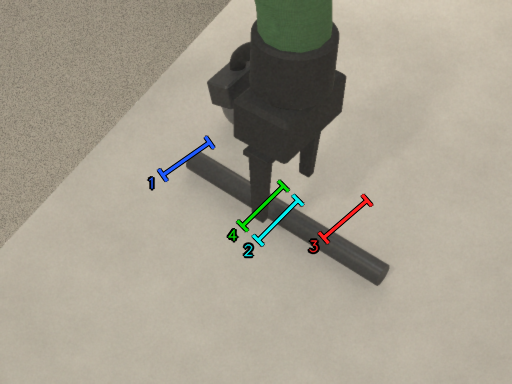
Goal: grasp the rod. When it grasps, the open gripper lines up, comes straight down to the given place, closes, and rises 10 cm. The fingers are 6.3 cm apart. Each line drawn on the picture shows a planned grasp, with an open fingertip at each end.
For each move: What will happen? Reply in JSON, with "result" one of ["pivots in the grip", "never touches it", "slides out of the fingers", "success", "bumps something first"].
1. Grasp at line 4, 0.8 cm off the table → {"result": "success"}
